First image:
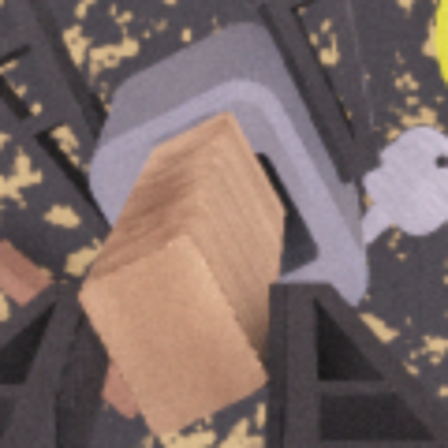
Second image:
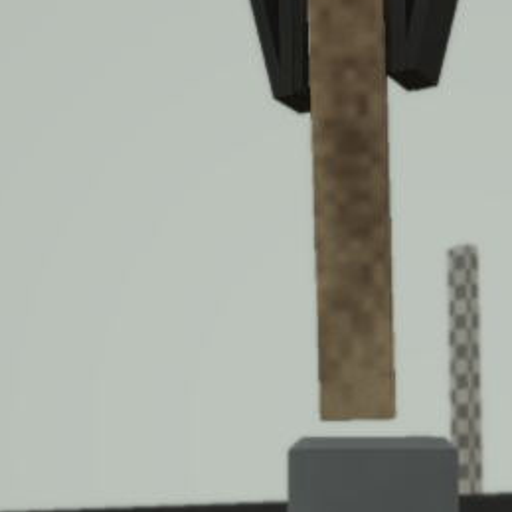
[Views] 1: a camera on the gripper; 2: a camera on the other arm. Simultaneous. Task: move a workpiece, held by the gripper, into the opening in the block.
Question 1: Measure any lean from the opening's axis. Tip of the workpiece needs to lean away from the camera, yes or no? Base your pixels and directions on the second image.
No
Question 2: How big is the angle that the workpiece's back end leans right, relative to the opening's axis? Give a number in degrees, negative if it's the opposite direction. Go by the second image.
-2
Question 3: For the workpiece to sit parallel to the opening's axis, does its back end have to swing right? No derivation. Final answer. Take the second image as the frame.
Yes
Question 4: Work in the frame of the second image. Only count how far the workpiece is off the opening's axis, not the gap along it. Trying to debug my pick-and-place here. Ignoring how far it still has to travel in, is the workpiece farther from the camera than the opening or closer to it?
Closer
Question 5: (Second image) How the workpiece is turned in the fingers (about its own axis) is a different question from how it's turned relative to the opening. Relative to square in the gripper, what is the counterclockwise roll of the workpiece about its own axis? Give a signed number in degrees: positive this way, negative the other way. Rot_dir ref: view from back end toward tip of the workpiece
27
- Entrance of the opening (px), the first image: (250, 224)
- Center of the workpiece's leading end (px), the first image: (218, 183)
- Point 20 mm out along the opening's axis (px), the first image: (248, 275)
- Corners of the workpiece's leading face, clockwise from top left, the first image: (148, 151), (230, 108), (287, 215), (206, 257)
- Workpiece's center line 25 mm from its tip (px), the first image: (205, 226)
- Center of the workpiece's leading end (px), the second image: (359, 418)
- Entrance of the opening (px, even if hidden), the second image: (359, 440)
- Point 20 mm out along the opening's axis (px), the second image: (359, 334)
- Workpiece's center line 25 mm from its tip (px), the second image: (355, 277)
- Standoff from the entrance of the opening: 4 mm
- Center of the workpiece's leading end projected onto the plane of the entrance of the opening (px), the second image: (359, 438)
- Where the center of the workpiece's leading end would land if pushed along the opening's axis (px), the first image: (219, 175)
